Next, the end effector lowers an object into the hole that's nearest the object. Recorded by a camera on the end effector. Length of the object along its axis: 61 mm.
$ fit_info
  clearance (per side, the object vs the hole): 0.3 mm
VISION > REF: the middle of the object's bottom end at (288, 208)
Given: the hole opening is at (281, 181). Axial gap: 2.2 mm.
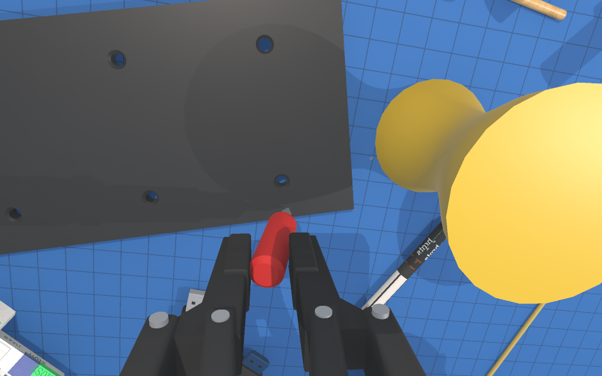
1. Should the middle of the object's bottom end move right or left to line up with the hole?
Left
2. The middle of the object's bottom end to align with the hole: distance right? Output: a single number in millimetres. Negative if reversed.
-1.2
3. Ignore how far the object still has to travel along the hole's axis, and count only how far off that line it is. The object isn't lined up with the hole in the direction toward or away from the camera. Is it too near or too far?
Too far
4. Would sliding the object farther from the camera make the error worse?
Yes
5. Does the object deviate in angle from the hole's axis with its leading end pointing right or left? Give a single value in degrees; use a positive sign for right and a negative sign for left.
10.5
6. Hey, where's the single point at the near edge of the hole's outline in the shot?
(281, 176)
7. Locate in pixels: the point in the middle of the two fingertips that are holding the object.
(270, 251)
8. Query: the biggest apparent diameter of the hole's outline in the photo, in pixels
11 px
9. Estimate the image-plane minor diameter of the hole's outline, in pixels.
11 px
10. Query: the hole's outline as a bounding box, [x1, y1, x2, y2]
[276, 176, 287, 187]
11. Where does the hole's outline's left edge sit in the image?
(276, 182)
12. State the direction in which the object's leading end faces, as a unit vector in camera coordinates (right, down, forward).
[0.09, -0.32, 0.94]
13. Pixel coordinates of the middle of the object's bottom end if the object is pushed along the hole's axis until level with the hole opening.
(287, 206)
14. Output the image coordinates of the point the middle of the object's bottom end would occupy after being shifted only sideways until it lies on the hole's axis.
(282, 183)
